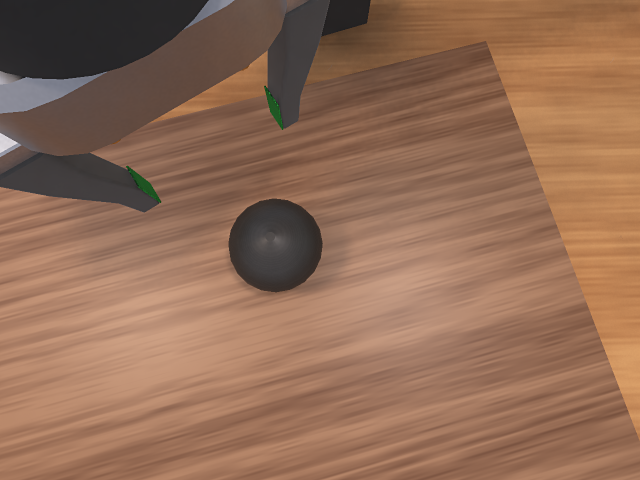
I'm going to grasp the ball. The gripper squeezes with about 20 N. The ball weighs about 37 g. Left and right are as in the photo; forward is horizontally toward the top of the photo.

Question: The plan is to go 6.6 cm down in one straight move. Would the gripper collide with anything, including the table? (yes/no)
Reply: no
